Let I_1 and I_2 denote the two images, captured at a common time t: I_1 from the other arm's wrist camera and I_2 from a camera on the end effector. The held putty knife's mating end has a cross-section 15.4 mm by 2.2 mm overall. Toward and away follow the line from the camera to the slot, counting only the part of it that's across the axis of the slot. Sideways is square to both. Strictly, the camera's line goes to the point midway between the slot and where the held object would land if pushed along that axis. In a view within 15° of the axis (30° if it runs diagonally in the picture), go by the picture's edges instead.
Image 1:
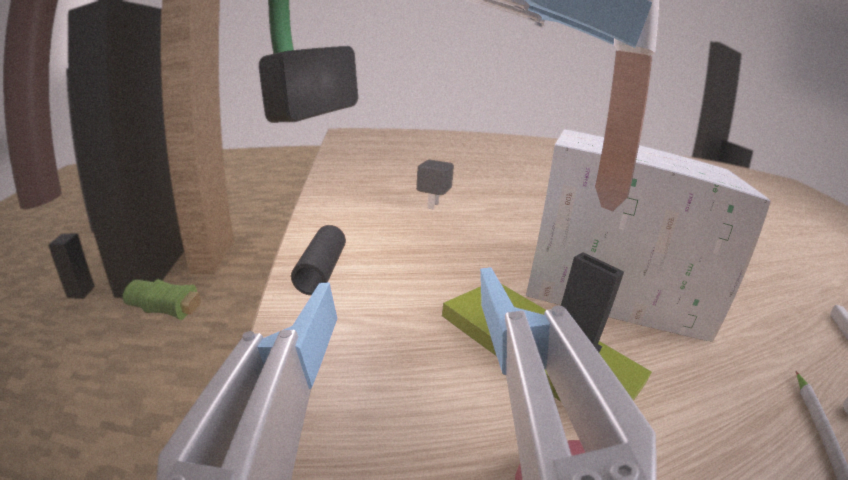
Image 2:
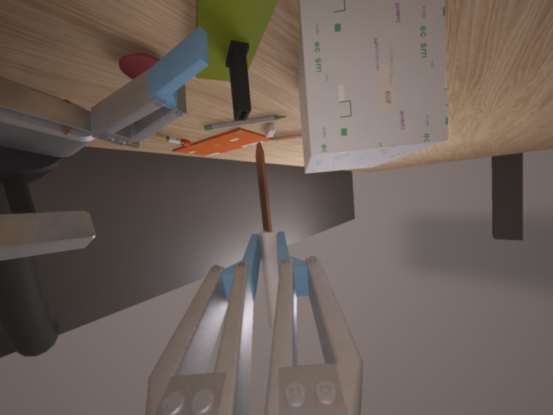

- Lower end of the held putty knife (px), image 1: (607, 209)
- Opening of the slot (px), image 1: (599, 264)
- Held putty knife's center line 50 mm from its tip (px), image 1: (629, 93)
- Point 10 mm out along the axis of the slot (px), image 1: (605, 243)
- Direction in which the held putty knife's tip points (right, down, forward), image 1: [-0.06, 0.91, 0.42]
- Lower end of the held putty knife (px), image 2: (258, 142)
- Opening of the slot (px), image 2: (242, 115)
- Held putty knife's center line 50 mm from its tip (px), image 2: (265, 209)
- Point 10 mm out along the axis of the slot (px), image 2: (243, 129)
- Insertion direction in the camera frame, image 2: [-0.09, -0.99, -0.08]
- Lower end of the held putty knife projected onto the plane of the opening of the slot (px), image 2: (255, 113)
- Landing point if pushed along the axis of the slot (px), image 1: (596, 253)

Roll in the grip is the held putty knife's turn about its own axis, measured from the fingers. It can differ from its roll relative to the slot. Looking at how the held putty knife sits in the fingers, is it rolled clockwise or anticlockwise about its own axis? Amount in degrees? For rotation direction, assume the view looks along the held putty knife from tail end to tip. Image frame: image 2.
Clockwise, 22°

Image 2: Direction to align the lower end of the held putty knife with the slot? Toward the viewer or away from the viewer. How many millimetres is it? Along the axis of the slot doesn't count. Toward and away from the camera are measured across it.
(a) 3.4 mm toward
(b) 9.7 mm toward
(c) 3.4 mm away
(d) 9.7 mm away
c
